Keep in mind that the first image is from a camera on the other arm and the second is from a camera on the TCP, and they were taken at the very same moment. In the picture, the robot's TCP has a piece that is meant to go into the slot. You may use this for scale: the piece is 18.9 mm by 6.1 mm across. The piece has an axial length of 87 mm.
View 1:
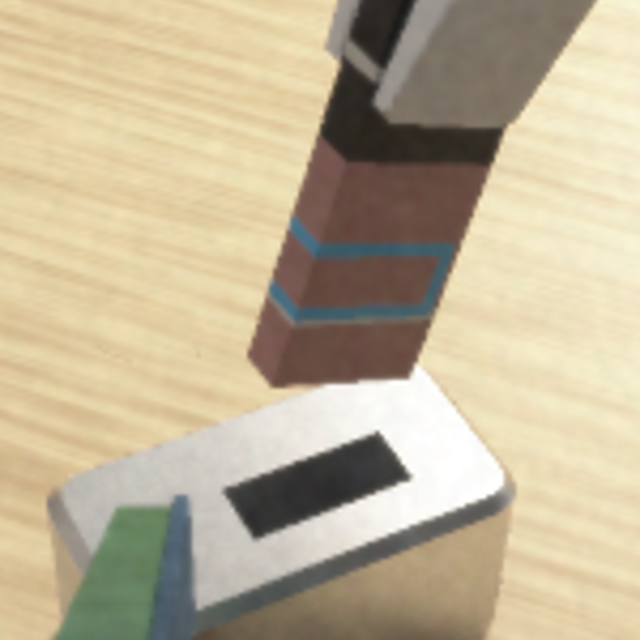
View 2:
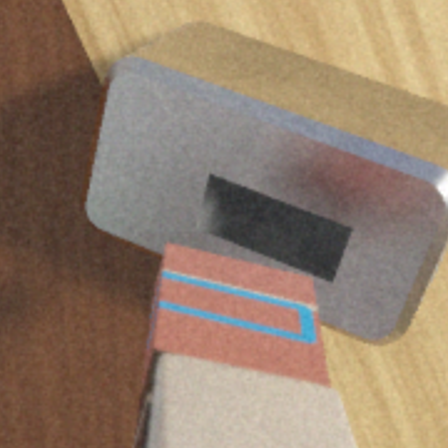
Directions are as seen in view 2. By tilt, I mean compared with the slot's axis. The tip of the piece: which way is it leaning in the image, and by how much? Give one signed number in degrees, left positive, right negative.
20°
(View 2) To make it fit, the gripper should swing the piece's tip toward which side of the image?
Right
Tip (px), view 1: (329, 369)
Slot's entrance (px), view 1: (318, 484)
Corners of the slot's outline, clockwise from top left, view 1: (221, 489), (379, 430), (414, 478), (254, 540)
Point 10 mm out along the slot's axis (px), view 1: (320, 427)
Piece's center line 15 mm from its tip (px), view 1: (369, 256)
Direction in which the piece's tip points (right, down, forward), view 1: [-0.29, 0.80, 0.52]
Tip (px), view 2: (232, 280)
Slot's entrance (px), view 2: (271, 228)
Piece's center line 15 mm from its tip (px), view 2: (233, 335)
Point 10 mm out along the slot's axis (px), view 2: (247, 254)
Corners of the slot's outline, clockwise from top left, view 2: (209, 173), (353, 228), (332, 283), (194, 227)
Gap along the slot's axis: 18.8 mm
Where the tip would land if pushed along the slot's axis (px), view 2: (278, 228)
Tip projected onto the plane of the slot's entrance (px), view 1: (324, 479)
